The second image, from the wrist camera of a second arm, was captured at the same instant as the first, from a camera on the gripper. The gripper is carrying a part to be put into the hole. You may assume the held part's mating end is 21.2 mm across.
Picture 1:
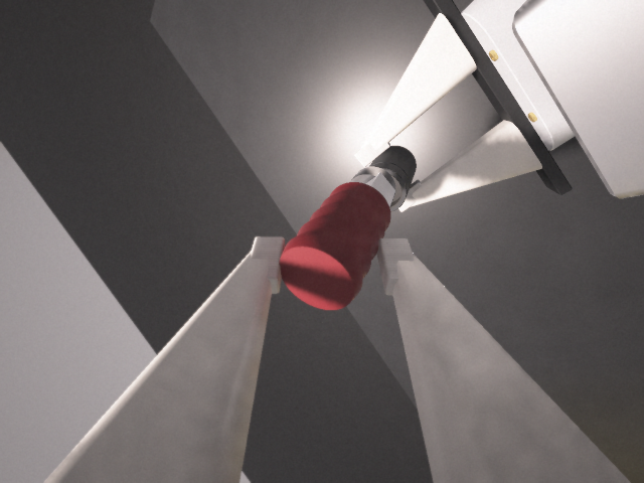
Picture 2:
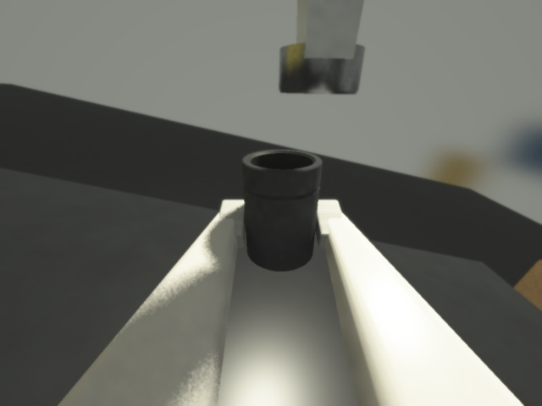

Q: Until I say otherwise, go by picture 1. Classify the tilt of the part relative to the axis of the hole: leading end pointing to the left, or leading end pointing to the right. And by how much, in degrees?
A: right, 1.2°

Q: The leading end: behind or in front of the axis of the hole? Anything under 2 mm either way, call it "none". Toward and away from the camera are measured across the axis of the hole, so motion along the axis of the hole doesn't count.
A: in front

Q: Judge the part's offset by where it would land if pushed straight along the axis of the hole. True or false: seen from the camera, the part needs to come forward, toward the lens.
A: False
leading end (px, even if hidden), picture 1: x=374, y=187
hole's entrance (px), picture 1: x=381, y=192
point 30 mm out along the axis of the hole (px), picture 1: x=367, y=219
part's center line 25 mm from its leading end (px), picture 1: x=357, y=212
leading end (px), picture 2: x=317, y=93
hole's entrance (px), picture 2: x=281, y=158
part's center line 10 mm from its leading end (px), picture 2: x=321, y=50
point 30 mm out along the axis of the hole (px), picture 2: x=283, y=57
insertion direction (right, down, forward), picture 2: [0.00, 0.90, 0.44]
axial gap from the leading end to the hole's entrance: 20.7 mm
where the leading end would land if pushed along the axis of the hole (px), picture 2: x=311, y=166
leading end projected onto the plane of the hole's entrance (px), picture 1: x=383, y=170

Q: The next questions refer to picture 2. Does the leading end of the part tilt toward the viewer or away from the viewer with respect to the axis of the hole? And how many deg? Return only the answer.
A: toward, 0.9°
